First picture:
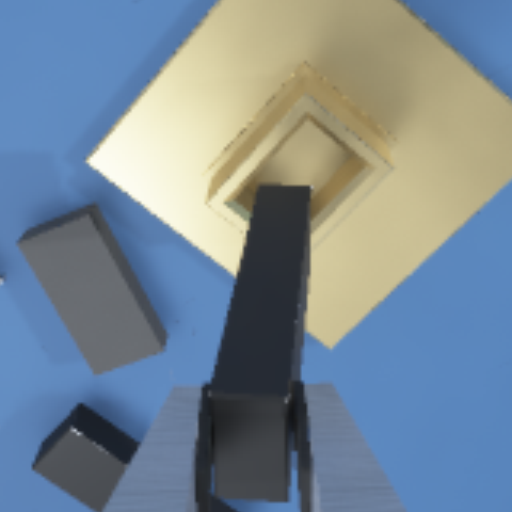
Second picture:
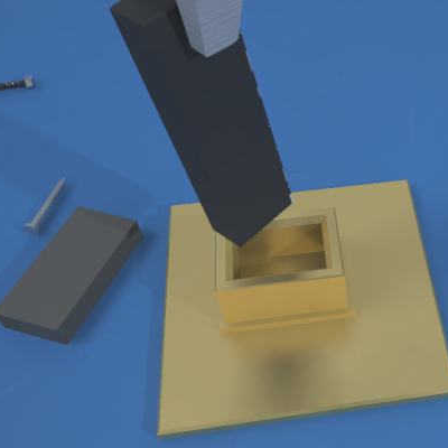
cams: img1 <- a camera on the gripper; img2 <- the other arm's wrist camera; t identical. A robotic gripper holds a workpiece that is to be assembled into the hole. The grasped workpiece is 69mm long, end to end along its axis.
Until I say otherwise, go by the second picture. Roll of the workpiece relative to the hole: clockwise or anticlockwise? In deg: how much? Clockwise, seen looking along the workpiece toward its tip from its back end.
anticlockwise, 41°
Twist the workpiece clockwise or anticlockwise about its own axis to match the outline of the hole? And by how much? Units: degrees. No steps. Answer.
clockwise, 41°
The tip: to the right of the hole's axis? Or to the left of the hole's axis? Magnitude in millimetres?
left, 5 mm
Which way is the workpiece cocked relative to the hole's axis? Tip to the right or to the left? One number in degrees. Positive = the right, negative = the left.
5
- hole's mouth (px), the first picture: [298, 186]
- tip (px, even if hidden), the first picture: [285, 225]
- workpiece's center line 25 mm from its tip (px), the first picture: [275, 286]
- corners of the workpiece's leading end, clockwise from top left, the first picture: [261, 185], [308, 186], [307, 263], [262, 261]
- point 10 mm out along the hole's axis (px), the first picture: [298, 203]
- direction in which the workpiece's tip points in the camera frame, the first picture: [0.11, -0.42, 0.90]
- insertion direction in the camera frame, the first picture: [0.04, -0.36, 0.93]
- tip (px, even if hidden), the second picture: [254, 216]
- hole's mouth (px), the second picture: [277, 246]
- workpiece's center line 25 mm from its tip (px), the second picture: [228, 151]
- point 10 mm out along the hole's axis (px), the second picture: [273, 224]
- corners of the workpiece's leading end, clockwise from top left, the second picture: [216, 230], [266, 188], [291, 203], [241, 246]
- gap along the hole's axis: 14 mm
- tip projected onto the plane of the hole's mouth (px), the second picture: [262, 248]
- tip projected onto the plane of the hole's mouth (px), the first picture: [285, 199]
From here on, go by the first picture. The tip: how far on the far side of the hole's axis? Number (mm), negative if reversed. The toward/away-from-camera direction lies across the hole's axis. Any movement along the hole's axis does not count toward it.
4
